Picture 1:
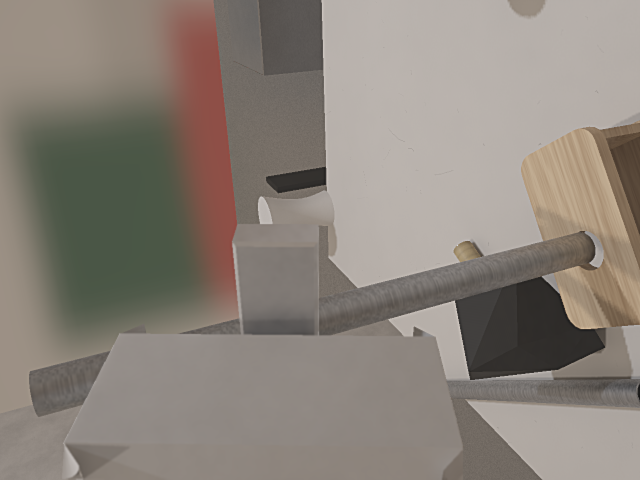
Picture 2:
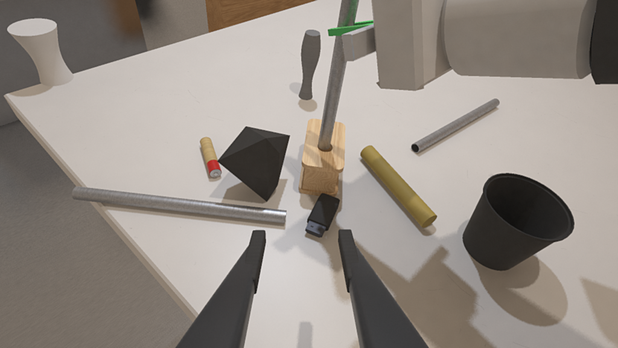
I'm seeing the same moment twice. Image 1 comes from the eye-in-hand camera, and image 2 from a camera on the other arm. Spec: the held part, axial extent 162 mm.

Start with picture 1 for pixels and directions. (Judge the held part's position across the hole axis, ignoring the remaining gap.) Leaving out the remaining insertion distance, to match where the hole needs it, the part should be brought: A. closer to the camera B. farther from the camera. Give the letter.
A
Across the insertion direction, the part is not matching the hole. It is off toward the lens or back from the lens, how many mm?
Back from the lens, 1.1 mm.
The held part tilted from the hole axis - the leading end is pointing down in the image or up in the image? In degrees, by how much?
0 degrees
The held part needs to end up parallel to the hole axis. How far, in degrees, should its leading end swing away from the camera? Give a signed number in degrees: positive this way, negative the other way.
0
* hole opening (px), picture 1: [586, 250]
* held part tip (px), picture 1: [582, 247]
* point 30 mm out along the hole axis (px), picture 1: [511, 270]
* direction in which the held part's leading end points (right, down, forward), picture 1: [0.92, -0.20, 0.34]
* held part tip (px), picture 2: [323, 145]
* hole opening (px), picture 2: [325, 146]
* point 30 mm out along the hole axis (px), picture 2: [330, 117]
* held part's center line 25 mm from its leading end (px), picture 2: [328, 121]
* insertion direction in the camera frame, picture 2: [-0.11, 0.69, 0.71]
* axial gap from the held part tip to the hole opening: 0.0002 m
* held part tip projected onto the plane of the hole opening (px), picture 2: [323, 145]
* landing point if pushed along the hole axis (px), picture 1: [582, 247]
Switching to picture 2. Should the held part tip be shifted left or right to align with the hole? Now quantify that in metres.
0.0012 m right
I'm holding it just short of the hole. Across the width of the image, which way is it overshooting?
To the left.
